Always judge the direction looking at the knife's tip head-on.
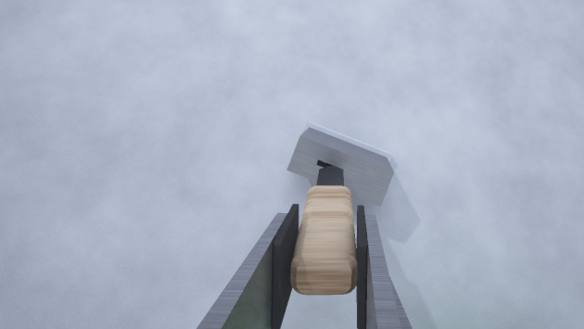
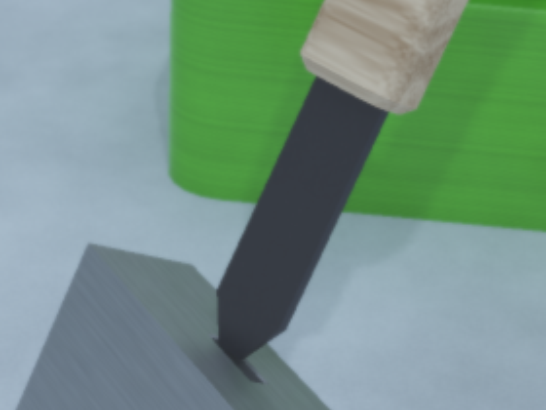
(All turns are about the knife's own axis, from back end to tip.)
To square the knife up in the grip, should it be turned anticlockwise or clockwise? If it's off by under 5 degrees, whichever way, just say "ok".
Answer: ok
